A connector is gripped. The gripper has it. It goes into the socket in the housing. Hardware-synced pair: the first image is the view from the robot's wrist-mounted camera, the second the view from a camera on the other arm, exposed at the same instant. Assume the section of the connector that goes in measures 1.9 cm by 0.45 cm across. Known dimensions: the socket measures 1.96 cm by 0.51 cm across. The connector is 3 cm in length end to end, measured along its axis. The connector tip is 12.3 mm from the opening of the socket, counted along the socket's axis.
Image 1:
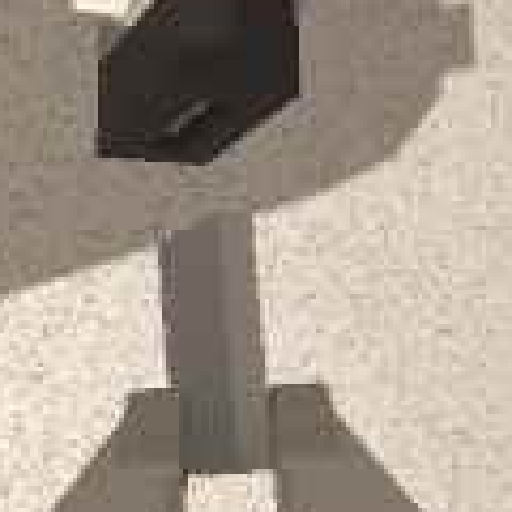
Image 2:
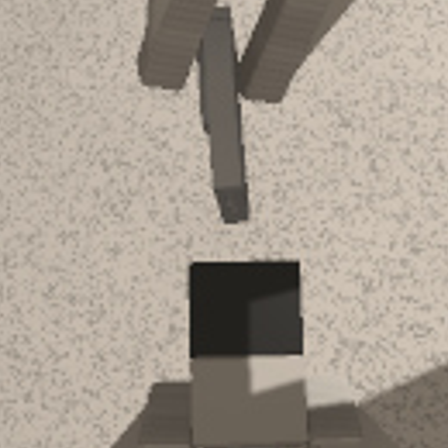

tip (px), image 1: (202, 229)
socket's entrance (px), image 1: (191, 128)
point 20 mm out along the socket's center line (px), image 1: (195, 288)
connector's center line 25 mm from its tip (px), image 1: (219, 435)
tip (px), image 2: (232, 206)
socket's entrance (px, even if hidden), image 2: (246, 282)
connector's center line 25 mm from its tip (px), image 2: (221, 61)
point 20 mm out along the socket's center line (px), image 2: (243, 156)
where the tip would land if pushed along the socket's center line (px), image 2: (234, 285)
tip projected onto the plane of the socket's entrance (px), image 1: (200, 133)
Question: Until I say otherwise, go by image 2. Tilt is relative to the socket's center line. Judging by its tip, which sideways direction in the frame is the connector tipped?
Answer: Right
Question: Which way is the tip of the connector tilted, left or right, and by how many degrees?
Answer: Right, 4 degrees
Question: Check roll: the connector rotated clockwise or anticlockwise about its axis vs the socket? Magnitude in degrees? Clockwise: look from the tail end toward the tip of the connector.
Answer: clockwise, 3 deg
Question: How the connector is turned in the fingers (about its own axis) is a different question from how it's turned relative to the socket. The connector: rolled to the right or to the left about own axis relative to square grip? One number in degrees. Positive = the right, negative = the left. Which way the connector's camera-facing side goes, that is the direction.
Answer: -26
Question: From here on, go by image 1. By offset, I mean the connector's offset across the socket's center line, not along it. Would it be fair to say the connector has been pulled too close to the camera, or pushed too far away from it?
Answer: pushed
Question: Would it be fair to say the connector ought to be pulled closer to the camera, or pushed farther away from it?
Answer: pulled
